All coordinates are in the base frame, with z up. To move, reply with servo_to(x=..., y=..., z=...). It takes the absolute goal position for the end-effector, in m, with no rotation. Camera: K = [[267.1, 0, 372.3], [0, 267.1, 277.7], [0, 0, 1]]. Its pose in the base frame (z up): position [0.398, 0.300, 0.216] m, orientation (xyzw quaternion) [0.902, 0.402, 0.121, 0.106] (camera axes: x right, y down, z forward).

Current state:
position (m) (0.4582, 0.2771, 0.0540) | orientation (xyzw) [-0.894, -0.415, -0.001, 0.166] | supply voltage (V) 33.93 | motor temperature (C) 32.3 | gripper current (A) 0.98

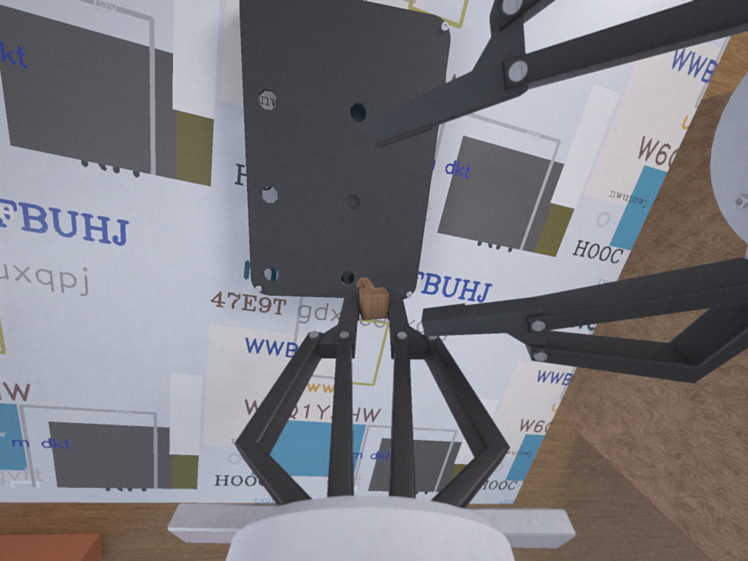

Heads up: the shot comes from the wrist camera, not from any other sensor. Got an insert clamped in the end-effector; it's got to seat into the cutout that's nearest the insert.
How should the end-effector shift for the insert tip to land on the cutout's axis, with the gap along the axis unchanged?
servo_to(x=0.4505, y=0.2694, z=0.0540)
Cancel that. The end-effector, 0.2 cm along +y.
servo_to(x=0.4582, y=0.2791, z=0.0540)
